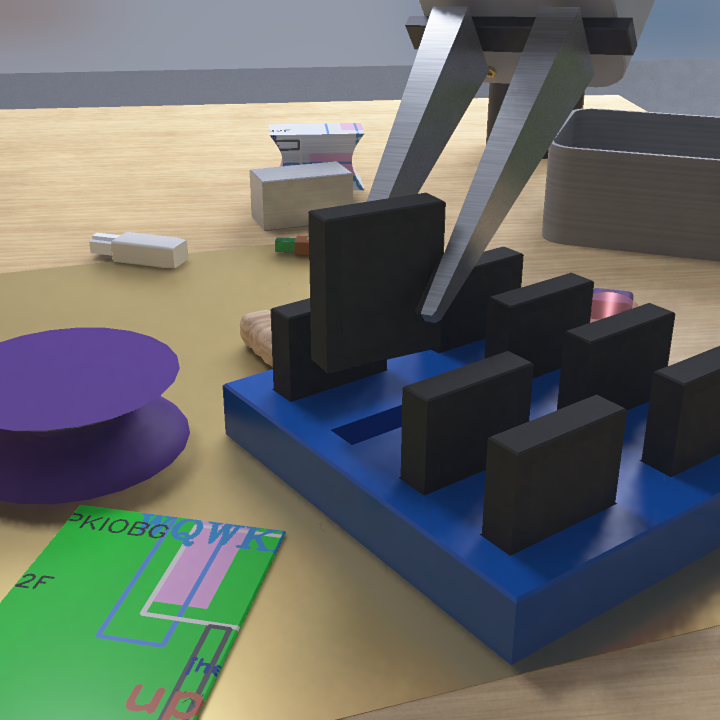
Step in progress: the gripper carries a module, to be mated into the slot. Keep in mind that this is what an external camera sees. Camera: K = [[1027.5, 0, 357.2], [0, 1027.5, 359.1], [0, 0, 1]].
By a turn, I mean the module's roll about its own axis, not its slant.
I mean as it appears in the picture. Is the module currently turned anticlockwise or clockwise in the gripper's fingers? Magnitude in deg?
31 degrees clockwise
